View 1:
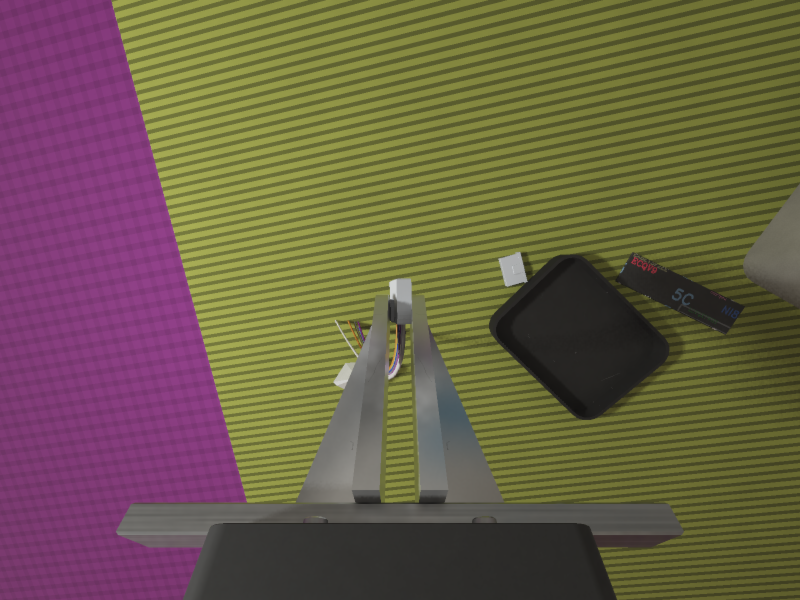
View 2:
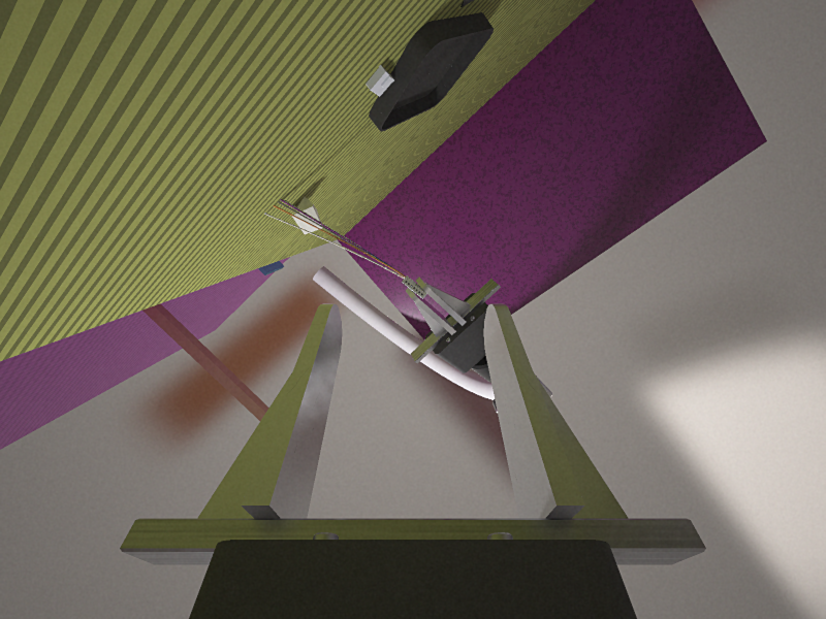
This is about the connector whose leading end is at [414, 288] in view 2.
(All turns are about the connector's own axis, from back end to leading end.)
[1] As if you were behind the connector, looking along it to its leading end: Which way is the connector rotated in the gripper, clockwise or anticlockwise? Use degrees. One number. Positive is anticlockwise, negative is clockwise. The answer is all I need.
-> -8
